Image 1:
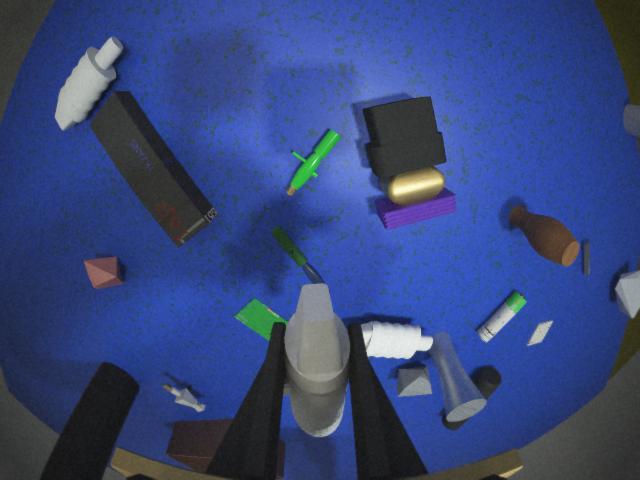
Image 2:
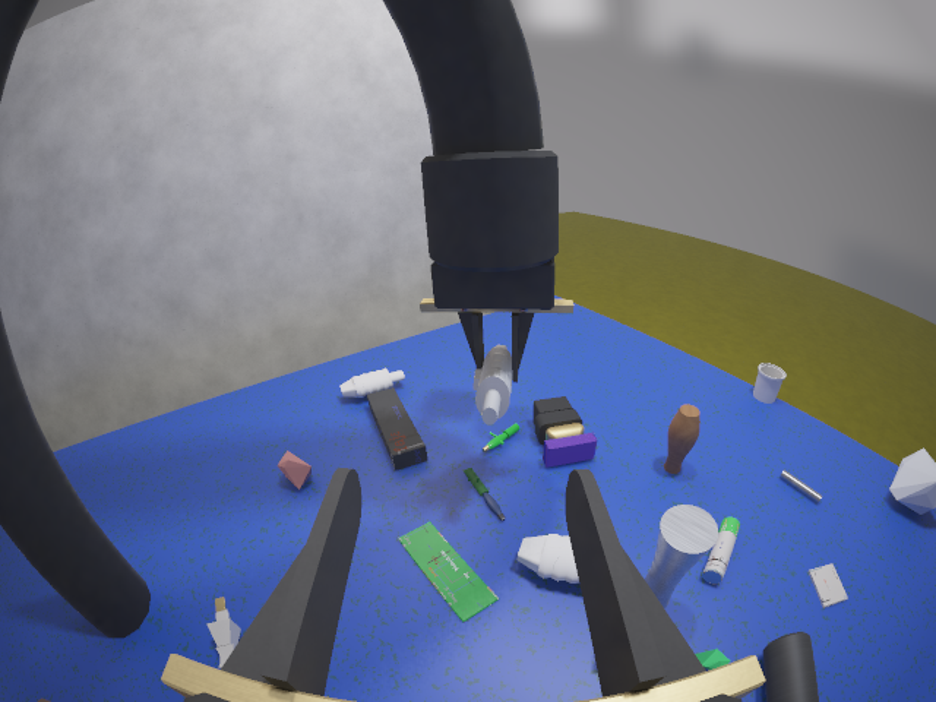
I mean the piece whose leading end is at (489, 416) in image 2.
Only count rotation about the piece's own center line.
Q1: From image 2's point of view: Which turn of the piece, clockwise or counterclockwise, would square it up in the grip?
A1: Counterclockwise
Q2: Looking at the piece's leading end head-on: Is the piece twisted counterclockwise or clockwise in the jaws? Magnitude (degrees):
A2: Clockwise, 6 degrees
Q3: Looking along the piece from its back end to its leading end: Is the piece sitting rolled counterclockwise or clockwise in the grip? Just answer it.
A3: Counterclockwise
